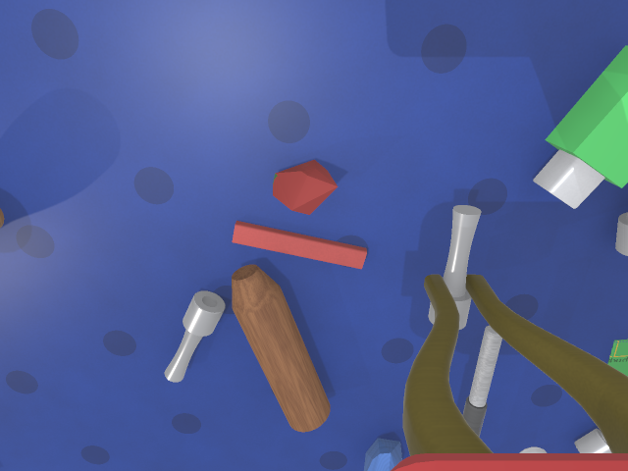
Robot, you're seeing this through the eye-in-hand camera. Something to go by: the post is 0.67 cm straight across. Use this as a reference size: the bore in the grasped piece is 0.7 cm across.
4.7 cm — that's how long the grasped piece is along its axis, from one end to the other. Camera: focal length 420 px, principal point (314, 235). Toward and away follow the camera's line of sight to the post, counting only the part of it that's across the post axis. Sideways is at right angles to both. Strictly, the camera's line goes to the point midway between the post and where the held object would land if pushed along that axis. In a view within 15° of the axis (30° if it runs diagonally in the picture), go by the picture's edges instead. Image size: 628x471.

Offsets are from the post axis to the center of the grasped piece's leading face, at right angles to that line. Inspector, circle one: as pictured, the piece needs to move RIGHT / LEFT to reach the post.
Right
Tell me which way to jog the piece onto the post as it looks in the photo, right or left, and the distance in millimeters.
Right, 17.5 millimeters
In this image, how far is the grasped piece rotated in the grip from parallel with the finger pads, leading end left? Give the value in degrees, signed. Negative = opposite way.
1
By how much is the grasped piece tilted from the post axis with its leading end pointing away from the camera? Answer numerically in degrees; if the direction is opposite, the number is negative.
0
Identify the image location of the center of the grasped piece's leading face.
(447, 319)
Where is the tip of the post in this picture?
(494, 329)
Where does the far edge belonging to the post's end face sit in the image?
(495, 325)
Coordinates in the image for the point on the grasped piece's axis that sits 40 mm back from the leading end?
(463, 227)
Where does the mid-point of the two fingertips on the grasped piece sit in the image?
(452, 279)
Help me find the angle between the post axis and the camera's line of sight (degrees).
56 deg
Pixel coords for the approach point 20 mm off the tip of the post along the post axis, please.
(505, 285)
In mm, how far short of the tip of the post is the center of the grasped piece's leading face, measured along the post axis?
1.3 mm
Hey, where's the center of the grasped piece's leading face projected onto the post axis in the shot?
(495, 326)
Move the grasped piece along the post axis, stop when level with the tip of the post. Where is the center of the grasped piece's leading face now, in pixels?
(446, 322)
